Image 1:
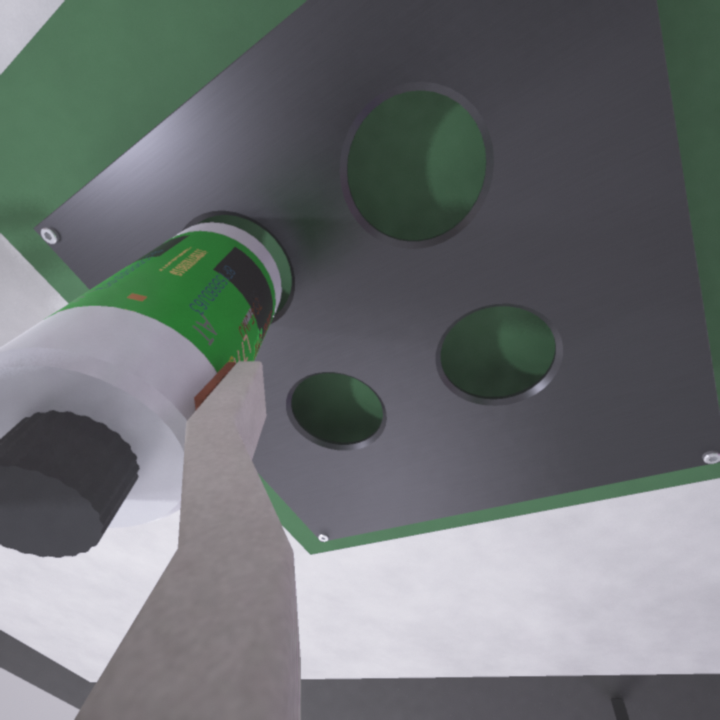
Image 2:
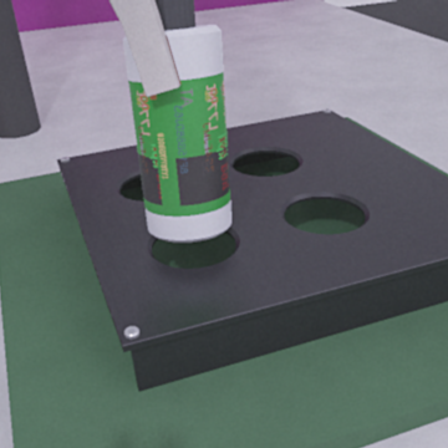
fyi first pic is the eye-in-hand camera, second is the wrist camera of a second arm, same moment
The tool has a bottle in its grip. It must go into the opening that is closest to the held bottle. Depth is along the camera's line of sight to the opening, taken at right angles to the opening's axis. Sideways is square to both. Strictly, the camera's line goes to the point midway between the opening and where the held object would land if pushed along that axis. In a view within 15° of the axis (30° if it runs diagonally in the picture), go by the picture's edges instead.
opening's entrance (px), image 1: [234, 274]
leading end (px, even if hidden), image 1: [224, 280]
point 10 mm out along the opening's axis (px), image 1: [223, 285]
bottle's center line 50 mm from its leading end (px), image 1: [169, 347]
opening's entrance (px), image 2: [193, 242]
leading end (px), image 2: [190, 227]
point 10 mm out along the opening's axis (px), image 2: [192, 225]
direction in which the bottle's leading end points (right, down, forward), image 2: [0.08, 0.87, 0.48]
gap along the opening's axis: 9 mm
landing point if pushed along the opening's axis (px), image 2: [191, 242]
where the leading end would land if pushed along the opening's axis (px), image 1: [234, 271]

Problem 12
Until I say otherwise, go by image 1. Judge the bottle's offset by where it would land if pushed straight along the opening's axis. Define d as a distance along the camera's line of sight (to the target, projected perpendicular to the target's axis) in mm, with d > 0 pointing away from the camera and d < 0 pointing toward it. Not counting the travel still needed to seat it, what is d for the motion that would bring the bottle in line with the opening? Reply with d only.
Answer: 1

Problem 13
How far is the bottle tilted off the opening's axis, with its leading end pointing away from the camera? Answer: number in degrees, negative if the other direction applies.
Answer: 8

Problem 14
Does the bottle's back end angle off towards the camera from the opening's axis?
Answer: yes
